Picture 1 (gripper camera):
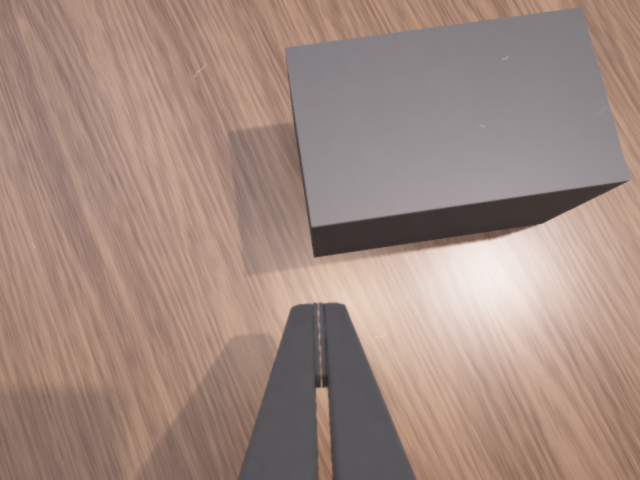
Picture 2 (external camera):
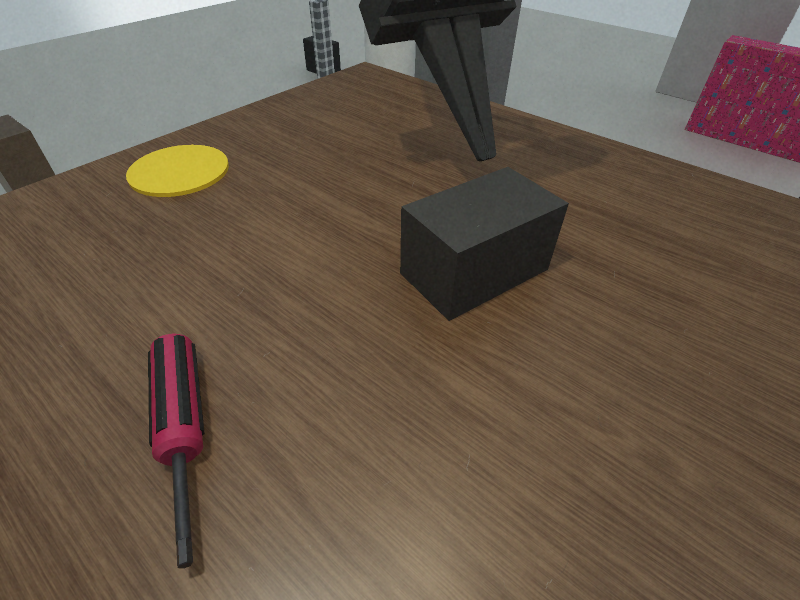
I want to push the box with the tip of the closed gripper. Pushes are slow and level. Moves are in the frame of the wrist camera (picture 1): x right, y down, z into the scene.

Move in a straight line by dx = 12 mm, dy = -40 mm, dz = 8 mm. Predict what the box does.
It slides, and turns clockwise by about 15° (seen from above).

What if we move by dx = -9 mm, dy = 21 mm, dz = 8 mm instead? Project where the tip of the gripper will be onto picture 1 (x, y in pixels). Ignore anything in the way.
(290, 373)

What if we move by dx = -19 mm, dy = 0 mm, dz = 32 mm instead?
(265, 296)

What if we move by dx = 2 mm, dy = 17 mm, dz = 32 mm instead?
(323, 344)

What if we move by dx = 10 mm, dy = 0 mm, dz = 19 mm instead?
(350, 300)

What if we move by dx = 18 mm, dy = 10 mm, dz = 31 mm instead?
(370, 324)

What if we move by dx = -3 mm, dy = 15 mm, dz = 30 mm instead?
(309, 340)

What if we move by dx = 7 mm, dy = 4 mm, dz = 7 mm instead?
(342, 318)
